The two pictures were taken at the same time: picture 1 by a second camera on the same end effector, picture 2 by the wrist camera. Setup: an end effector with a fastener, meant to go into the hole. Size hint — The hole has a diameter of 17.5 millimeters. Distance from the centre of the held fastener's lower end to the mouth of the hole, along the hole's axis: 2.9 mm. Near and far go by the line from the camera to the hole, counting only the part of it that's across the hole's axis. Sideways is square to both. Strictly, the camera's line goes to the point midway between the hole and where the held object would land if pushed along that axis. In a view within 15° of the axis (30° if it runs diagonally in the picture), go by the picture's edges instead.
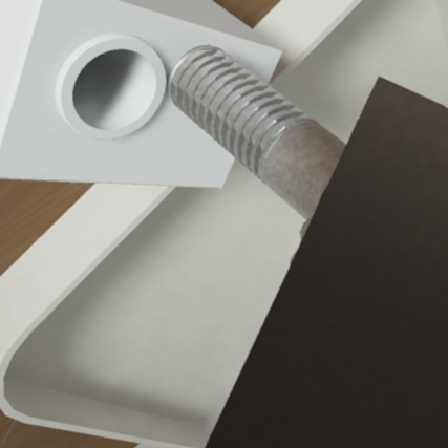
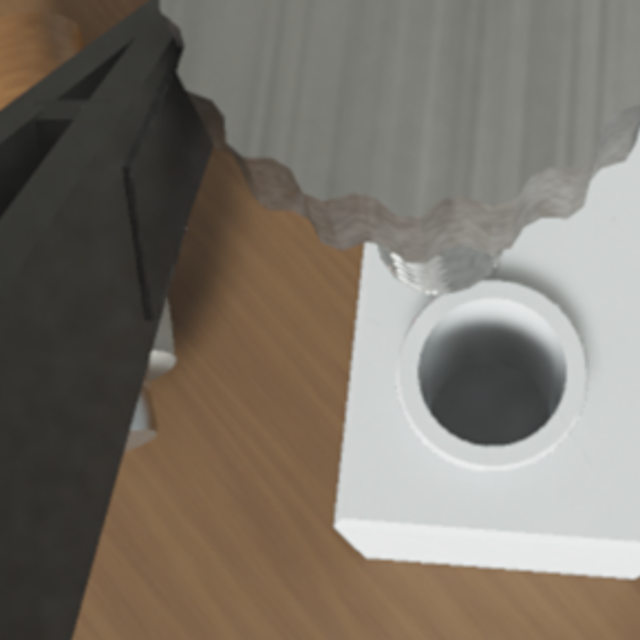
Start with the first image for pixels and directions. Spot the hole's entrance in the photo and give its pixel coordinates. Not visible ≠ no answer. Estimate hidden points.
(116, 90)
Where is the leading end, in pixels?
(199, 78)
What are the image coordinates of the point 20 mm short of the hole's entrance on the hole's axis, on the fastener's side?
(172, 142)
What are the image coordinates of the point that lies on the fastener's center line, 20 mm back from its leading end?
(257, 125)
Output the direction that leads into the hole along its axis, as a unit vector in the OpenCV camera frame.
[-0.69, -0.58, 0.43]
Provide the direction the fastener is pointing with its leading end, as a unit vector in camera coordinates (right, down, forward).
[-0.69, -0.58, 0.43]
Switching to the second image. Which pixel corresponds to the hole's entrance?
(492, 371)
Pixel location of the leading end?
(442, 232)
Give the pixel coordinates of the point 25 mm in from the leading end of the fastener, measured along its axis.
(436, 159)
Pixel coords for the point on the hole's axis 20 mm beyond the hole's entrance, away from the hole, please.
(494, 332)
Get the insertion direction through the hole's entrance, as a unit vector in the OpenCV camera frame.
[0.00, 0.35, 0.94]
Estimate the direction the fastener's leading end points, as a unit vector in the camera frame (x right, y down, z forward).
[0.00, 0.35, 0.94]
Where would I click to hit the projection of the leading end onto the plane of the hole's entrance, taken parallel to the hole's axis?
(442, 239)
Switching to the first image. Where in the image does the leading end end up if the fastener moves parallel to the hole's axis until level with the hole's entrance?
(191, 72)
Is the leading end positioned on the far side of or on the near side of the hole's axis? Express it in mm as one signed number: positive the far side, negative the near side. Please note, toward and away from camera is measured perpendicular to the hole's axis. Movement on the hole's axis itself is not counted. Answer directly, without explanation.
11.1
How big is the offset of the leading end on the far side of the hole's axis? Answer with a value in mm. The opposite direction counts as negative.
11.1
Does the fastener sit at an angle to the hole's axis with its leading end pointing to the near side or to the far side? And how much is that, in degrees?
0°
